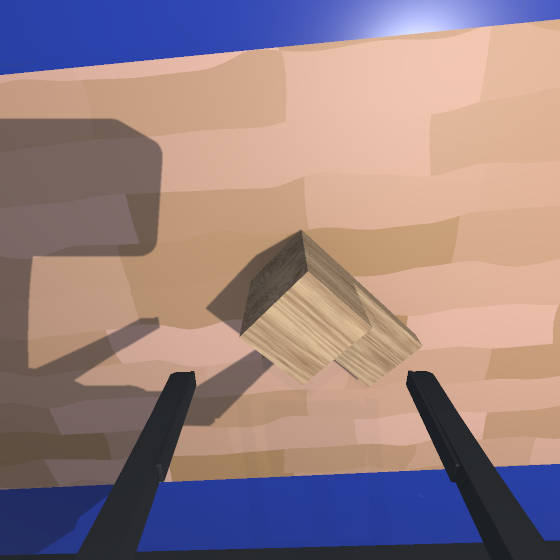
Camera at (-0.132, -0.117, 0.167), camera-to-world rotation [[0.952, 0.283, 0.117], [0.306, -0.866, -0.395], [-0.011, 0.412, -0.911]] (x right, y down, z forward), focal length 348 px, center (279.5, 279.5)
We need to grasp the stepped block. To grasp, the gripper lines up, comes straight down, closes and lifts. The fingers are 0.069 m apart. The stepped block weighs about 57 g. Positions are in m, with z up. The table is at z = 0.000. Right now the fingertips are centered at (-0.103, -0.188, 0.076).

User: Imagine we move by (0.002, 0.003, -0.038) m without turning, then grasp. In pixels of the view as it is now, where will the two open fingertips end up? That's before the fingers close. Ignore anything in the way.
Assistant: (222, 314) and (385, 313)

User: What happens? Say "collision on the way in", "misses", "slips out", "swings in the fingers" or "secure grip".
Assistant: secure grip
